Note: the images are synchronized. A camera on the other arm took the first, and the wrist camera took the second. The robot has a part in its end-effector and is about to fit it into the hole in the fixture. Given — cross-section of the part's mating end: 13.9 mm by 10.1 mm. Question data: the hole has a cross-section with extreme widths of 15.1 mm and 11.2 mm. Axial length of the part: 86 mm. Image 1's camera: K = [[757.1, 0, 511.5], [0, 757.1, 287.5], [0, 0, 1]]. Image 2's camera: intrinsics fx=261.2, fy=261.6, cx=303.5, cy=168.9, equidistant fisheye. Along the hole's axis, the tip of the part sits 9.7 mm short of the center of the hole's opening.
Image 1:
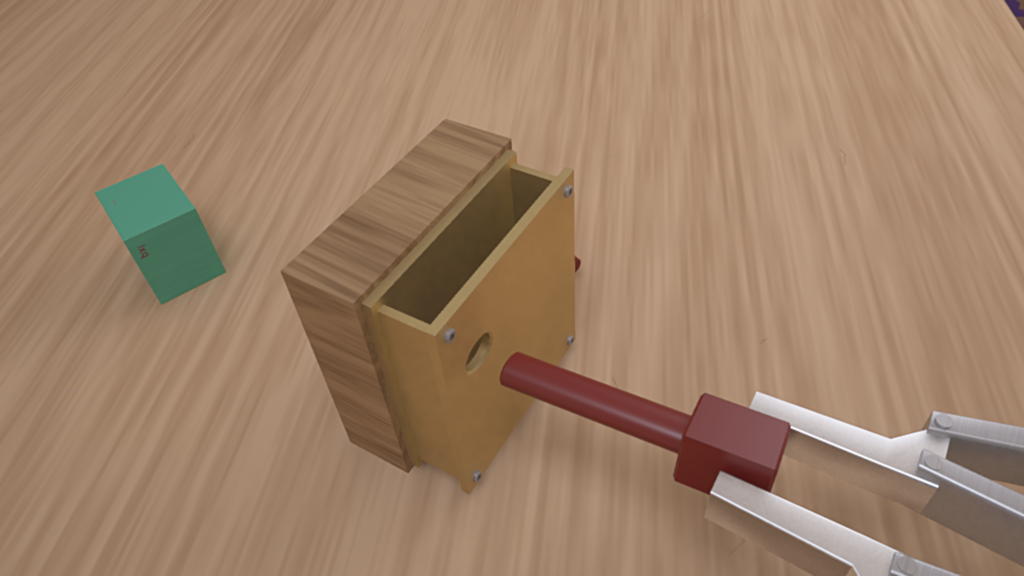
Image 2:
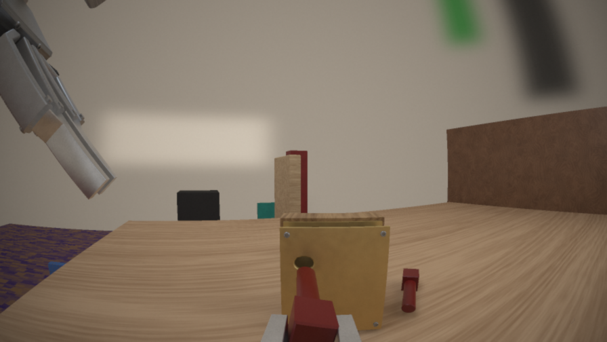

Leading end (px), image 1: (508,367)
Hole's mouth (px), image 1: (479,353)
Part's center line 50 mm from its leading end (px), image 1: (655,423)
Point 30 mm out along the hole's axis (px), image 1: (560,388)
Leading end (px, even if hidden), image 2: (305,272)
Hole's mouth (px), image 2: (304,263)
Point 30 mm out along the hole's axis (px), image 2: (302,278)
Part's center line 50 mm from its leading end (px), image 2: (308,304)
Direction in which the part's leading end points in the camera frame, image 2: [-0.02, 0.02, 1.00]
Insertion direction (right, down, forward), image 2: [0.03, 0.01, 1.00]
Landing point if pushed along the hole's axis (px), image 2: (306,268)
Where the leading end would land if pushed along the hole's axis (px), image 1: (483,356)

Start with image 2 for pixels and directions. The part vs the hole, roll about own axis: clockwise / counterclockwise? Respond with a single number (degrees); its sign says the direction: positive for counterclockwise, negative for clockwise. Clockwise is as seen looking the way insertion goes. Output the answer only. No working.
-11.3

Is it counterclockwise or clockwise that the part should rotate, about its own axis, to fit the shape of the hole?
Counterclockwise

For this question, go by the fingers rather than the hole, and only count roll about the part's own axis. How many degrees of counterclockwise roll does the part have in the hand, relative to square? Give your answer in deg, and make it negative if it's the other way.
-11.3

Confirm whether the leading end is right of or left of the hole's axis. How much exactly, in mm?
Right, 2.0 mm

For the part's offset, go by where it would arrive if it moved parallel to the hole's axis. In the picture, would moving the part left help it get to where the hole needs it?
Yes

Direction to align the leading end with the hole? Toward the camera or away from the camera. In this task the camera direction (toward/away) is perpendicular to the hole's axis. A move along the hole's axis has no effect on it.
Toward

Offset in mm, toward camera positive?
-3.7 mm
